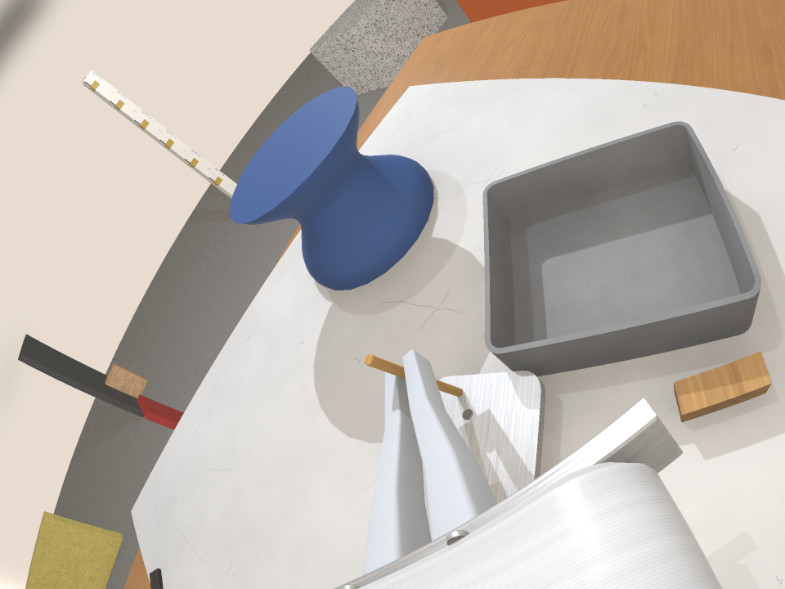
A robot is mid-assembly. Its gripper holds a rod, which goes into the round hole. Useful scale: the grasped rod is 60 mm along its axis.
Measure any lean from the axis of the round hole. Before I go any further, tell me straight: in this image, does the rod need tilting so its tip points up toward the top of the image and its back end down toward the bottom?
No
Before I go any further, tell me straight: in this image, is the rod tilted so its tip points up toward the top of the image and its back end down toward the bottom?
Yes
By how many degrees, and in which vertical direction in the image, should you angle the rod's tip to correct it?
7° down
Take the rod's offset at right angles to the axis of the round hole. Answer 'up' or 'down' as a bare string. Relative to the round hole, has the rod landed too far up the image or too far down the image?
up
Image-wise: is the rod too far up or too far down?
Too far up
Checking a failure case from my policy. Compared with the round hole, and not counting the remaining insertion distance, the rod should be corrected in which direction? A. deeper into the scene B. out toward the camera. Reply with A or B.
B
